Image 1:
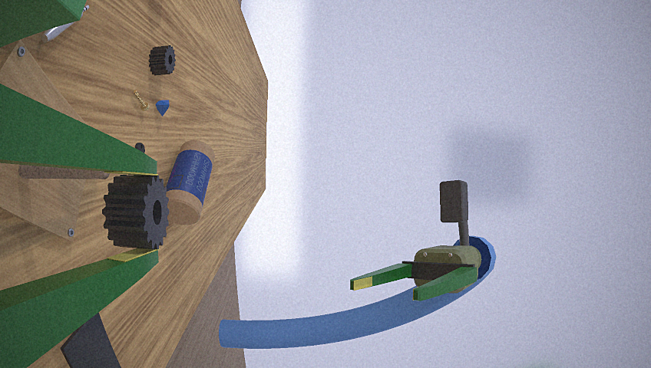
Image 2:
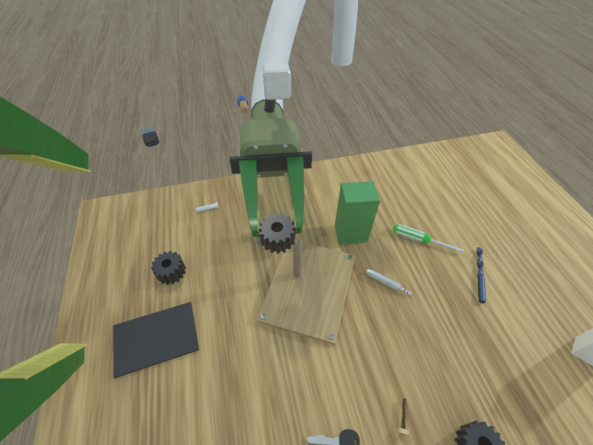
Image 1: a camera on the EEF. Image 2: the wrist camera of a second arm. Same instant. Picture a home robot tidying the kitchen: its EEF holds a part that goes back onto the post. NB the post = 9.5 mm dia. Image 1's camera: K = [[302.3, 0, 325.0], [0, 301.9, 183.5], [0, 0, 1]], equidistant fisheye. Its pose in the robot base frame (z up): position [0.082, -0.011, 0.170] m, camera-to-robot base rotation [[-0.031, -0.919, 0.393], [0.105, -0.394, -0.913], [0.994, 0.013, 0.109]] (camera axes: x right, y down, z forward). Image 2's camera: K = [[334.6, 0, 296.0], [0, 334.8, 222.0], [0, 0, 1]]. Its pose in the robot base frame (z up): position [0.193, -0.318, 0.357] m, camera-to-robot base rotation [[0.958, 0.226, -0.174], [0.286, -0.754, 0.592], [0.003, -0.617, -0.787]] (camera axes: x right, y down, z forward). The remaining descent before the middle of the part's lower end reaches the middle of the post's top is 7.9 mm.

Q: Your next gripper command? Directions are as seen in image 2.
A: Tilt the part's tail end 4 deg farther from the camera, pivoting on its leading end. Move the part 19.9 mm right and 2.1 mm farther from the camera. Then push it straight on.
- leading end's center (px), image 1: (119, 210)
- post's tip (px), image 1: (106, 169)
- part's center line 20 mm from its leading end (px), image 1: (155, 212)
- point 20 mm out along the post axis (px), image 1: (139, 169)
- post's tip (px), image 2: (297, 240)
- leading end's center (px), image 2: (277, 238)
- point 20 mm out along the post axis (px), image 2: (297, 229)
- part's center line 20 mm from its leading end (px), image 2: (277, 227)
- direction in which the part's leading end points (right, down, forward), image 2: [-0.01, 0.57, 0.82]
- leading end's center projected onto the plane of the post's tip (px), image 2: (278, 243)
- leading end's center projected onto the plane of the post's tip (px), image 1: (107, 210)

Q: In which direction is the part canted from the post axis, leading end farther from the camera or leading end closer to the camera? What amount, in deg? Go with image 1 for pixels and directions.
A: closer, 4 deg
